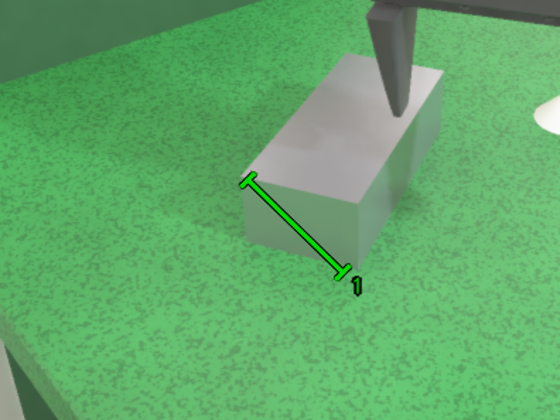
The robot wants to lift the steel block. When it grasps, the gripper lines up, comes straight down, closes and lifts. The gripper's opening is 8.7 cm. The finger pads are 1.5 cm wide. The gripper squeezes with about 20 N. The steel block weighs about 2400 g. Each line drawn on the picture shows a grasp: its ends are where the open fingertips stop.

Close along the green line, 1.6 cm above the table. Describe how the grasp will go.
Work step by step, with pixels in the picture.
Open fingertips: (248, 180) and (342, 272)
Way in: clear.
The fingers overlap it by 2.4 cm from their tips.
They meet a corner or a slope.
That's too steep for friction to hold.
Answer: It slips out as the fingers close.
